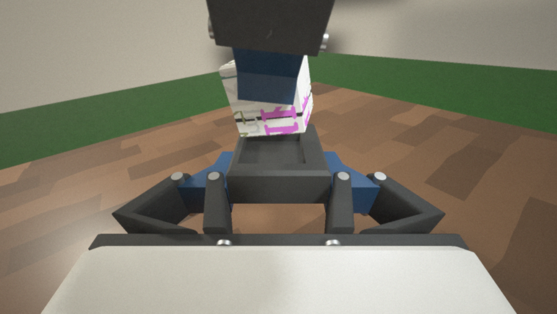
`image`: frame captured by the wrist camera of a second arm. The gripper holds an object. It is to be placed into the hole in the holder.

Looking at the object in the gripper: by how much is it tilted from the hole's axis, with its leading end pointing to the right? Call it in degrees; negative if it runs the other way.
11.7
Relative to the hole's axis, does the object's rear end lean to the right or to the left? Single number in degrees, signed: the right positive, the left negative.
-11.7
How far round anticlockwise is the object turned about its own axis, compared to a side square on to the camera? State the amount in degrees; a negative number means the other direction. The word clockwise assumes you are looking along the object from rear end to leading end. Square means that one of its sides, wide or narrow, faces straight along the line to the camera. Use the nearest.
-19.0
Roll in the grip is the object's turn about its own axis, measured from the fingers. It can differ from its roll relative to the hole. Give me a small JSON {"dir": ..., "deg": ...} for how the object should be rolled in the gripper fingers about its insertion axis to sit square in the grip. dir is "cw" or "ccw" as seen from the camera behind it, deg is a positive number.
{"dir": "ccw", "deg": 14.4}
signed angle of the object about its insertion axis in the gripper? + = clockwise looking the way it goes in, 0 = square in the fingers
+14.4°
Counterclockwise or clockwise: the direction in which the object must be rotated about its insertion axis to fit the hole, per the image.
counterclockwise
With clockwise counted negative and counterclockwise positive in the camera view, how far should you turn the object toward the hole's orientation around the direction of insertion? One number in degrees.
+14.4°
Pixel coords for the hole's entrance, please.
(272, 146)
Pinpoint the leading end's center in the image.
(279, 121)
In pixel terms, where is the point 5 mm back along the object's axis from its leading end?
(277, 111)
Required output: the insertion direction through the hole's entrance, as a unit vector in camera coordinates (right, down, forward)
[0.00, 0.84, 0.54]
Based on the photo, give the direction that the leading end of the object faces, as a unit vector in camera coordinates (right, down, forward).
[0.20, 0.82, 0.53]
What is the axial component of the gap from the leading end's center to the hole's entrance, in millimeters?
13 mm
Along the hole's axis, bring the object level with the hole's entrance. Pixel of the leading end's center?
(279, 146)
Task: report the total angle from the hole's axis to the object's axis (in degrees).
11.7°
